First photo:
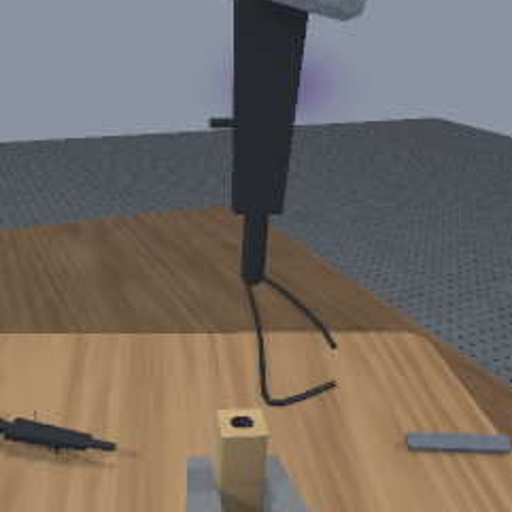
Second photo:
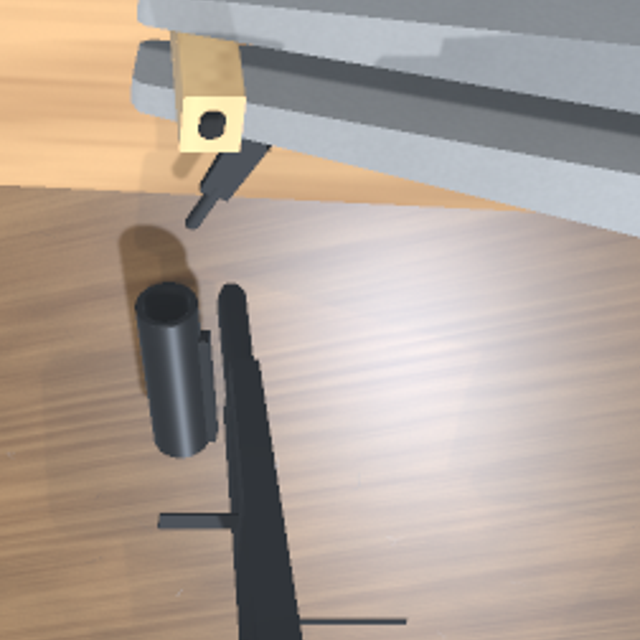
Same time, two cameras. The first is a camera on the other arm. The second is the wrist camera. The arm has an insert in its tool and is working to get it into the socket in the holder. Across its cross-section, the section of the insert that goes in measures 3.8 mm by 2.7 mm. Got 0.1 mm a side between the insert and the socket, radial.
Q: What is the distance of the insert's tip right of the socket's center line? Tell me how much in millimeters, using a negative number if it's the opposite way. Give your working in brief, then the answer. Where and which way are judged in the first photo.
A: Tip at (251, 282), socket at (242, 422)
Gap along the axis ≈ 25.9 mm
Pushed straight in, it lands at (242, 422)
Its miss has a component of 0.0 px right
Scale that way ≈ 5.88 px/mm
Offset = 0.0 / 5.88 = 0.0 mm
=> 0.0
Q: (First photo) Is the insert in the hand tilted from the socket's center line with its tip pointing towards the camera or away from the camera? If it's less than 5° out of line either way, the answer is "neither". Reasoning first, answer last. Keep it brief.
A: Tip at (251, 282)
30 mm back along its center line: (264, 101)
If it were straight, that would be at (264, 101)
The difference has a component of 0.0 px towards the camera
At about 1.22 px/mm, that's 0.0 / 1.22 = 0.0 mm
Its rear end leans asin(0.0 / 30) = 0° that way
=> neither
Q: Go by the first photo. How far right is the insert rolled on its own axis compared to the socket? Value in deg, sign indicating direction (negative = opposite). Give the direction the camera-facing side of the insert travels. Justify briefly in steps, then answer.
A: Across its tip, its midline runs from (244, 282) to (259, 282)
Matched to the socket, that would run from (244, 282) to (259, 282)
So it's rolled about 0°
=> 0
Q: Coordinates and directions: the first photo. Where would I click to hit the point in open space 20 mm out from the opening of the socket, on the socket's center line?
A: (249, 315)
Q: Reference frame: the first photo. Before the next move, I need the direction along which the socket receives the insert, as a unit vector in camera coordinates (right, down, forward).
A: [-0.05, 0.98, 0.21]
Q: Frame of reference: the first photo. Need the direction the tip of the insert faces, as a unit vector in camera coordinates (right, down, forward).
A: [-0.05, 0.98, 0.21]
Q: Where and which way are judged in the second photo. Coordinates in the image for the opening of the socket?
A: (212, 124)
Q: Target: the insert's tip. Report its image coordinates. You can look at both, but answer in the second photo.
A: (230, 292)
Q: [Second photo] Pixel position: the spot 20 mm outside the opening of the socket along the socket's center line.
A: (225, 250)
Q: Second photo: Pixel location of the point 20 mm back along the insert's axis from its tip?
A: (248, 453)
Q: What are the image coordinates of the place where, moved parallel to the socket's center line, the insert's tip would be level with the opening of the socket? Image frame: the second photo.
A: (212, 124)
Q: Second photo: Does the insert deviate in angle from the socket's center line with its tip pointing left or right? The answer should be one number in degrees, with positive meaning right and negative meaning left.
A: 0
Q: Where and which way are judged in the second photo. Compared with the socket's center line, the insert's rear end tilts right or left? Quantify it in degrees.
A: 0°
